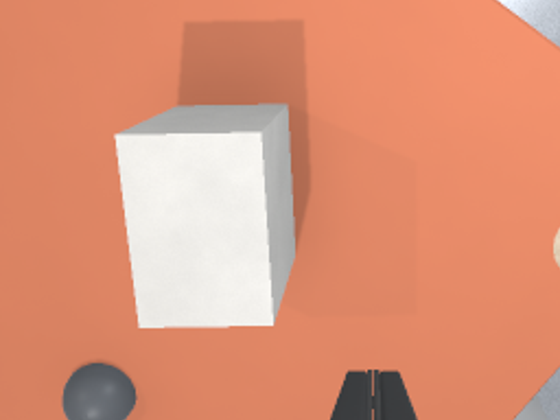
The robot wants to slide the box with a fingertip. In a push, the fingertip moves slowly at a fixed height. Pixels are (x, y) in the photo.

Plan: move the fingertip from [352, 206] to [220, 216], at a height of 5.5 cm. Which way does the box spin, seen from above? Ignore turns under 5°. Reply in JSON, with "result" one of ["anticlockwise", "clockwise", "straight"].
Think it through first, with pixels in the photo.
In the photo, it goes mostly left.
The center of mass is at [220, 205]. Projected to the push's height, it's at [213, 213].
The push's line passes through the center of mass.
Pushing left, through the center of mass, slides it with almost no turn.
Answer: {"result": "straight"}
